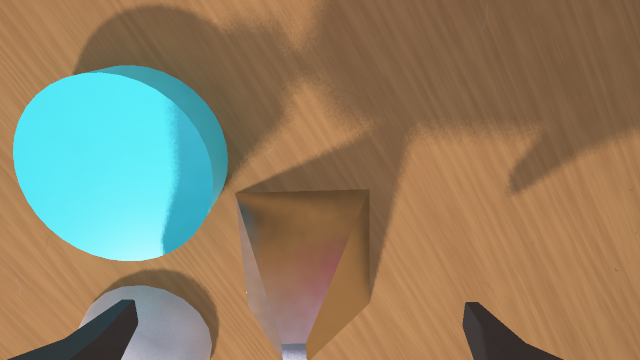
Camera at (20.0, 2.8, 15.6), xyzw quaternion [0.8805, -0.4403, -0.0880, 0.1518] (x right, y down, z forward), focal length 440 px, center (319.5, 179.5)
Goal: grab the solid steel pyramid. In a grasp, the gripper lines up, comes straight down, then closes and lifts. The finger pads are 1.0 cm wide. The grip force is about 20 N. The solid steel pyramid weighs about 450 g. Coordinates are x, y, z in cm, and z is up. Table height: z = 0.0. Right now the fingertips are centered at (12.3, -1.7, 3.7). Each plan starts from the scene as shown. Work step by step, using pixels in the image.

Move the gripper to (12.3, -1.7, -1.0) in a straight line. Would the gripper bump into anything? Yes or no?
Path of the gripper's tip: (298, 312) to (306, 243)
Height above the table: 3.7 cm to -1.0 cm
After 2.6 cm, the body of the gripper hits the solid steel pyramid at (281, 346).
Answer: Yes

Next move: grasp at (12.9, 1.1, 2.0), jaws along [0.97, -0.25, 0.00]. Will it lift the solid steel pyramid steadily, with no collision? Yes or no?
Open fingertips: (141, 307) and (370, 134)
Their height above the table: 2.0 cm
Way in: clear.
The fingers overlap it by 0.4 cm from their tips.
They meet a corner or a slope.
That's too steep for friction to hold.
Answer: No

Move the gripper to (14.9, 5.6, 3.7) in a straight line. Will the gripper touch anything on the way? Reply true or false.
Path of the gripper's tip: (298, 312) to (137, 113)
Height above the table: 3.7 cm to 3.7 cm
Nothing is in the way.
Answer: false
